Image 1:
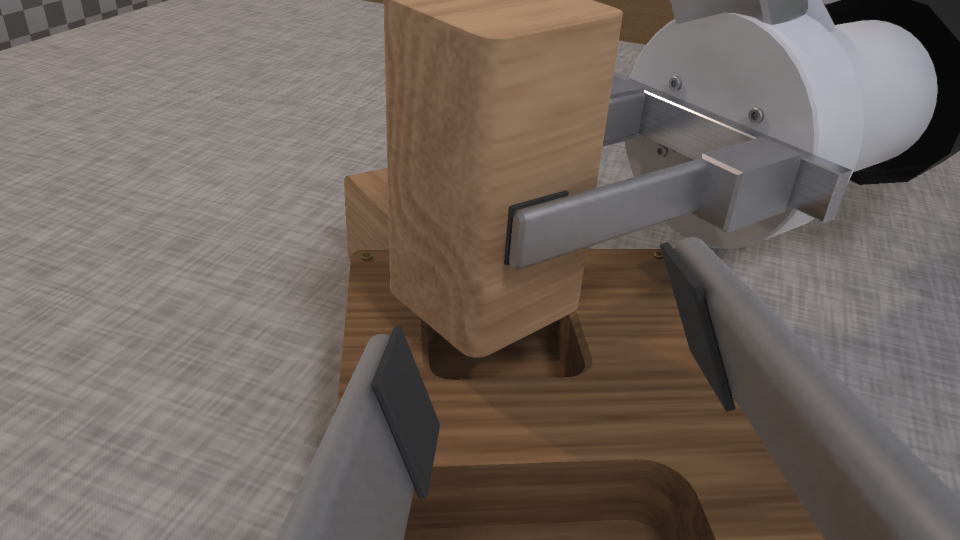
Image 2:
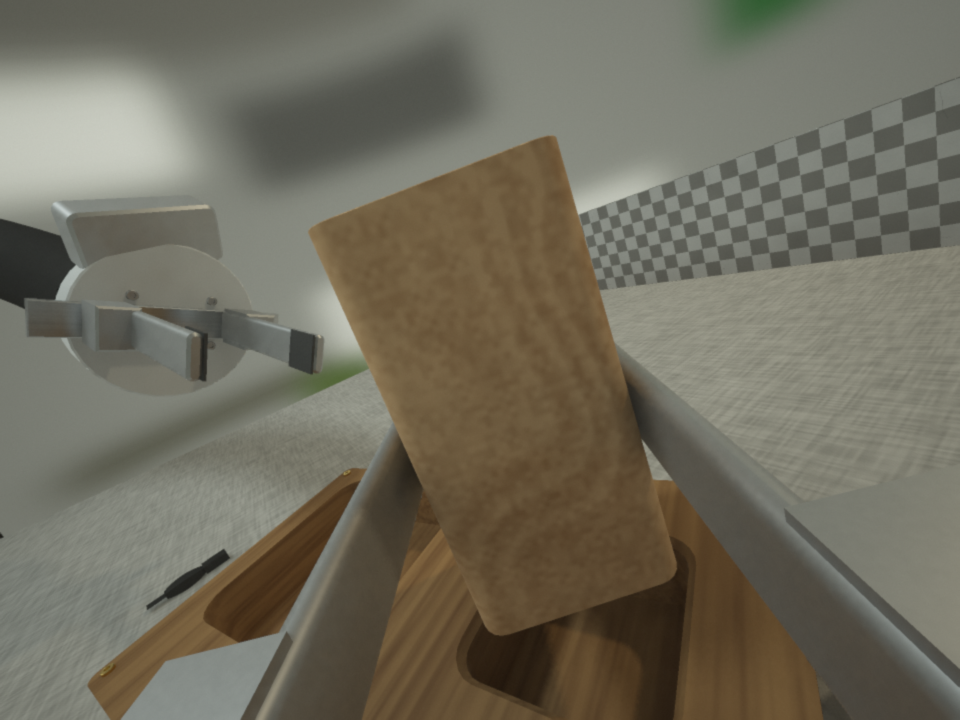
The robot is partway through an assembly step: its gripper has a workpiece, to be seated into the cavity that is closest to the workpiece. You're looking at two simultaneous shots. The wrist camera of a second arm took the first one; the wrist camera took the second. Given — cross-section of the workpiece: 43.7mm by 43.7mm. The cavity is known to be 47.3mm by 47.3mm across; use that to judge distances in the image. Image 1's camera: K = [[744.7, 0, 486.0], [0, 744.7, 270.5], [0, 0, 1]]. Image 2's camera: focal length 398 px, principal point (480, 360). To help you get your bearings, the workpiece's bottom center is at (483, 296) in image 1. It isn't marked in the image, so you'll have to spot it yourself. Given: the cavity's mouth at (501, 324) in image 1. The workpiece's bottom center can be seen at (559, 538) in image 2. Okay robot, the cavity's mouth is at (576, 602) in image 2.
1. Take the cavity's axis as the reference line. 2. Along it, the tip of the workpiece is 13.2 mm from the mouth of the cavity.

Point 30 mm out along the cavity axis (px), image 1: (508, 243)
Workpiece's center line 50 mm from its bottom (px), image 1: (493, 144)
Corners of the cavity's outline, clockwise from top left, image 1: (424, 283), (561, 282), (590, 372), (430, 375)
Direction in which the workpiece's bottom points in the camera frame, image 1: [-0.05, 0.83, 0.56]
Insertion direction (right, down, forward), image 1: [-0.06, 0.84, 0.55]
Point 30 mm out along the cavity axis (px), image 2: (541, 503)
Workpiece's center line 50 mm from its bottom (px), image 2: (495, 362)
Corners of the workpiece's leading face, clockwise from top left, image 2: (477, 513), (610, 468), (687, 576), (485, 642)
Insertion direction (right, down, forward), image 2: [0.33, 0.91, 0.25]
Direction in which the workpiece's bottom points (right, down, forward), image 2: [0.34, 0.91, 0.24]
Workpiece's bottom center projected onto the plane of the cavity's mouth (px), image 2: (573, 577)
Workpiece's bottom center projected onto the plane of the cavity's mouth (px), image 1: (481, 330)
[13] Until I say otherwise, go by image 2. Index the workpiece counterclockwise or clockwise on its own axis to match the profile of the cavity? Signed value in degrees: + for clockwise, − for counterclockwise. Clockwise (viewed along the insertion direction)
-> +34
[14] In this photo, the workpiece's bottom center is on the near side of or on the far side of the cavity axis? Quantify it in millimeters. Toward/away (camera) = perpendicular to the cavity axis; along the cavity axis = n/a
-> Far side, 7.3 mm
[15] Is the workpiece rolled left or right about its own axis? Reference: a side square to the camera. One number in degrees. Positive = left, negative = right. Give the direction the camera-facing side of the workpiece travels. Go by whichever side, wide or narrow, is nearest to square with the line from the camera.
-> 0
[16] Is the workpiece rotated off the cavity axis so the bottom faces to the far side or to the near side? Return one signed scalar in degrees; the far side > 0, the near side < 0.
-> -1
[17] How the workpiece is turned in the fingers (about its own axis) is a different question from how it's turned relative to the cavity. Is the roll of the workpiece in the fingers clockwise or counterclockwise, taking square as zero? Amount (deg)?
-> Counterclockwise, 5 deg
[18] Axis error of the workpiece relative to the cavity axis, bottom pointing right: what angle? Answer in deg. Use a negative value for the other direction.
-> +1
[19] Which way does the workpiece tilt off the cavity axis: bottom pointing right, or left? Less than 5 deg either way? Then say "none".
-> none
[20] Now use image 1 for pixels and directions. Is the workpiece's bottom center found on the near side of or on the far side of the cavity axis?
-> Near side
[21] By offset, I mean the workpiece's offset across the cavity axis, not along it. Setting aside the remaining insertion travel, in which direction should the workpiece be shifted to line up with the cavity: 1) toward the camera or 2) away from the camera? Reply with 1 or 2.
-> 2
